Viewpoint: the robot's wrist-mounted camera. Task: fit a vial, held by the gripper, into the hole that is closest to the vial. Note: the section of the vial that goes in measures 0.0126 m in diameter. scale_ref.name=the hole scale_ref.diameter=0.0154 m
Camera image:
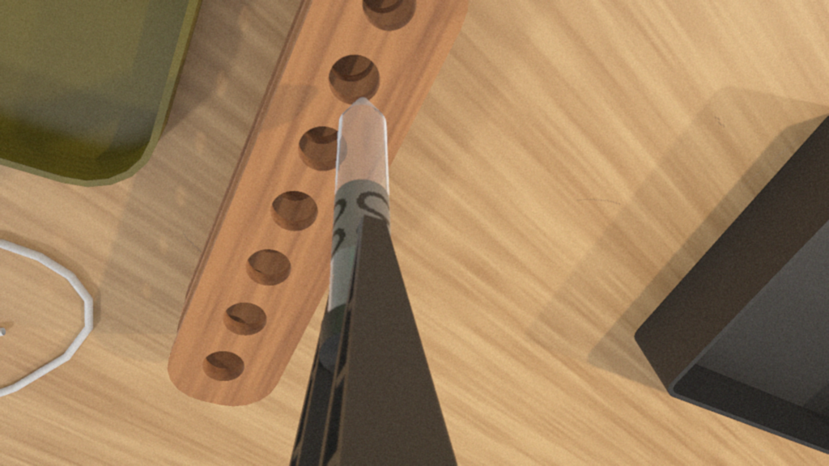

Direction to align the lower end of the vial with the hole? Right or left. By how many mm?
1.2 mm left
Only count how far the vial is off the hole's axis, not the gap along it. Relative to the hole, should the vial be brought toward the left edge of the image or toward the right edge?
It should be brought toward the left edge.
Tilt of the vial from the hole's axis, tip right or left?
Right
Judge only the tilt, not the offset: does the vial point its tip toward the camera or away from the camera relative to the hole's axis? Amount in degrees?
10 deg toward
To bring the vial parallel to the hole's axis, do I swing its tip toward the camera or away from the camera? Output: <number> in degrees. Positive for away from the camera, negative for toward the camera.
+10
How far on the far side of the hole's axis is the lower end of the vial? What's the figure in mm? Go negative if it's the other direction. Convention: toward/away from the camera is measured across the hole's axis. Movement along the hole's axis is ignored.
+1.2
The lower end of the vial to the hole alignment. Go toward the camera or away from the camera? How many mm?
1.2 mm toward
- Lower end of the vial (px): (362, 102)
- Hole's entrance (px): (354, 80)
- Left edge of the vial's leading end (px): (357, 102)
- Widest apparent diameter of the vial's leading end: 11 px
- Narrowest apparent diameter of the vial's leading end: 10 px
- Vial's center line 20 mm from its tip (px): (362, 144)
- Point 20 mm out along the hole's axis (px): (358, 104)
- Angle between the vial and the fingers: 0 deg
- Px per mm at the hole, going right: 3.4
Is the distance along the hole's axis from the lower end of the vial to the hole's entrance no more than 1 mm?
No
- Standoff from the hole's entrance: 15.8 mm
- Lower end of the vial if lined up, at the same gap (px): (357, 98)
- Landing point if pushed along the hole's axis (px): (359, 83)
